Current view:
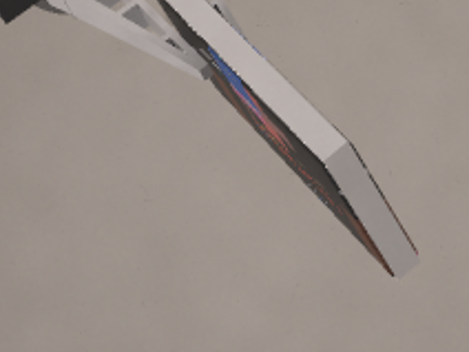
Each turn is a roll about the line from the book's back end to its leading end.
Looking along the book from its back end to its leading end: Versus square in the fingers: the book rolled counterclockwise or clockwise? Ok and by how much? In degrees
5° clockwise

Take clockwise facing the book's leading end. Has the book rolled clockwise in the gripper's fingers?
No

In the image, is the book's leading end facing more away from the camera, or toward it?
Toward

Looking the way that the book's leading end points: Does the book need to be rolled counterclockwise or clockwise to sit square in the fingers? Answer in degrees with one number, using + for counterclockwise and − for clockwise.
5

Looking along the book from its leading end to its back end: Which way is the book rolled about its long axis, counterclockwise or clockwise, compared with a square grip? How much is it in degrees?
5° counterclockwise
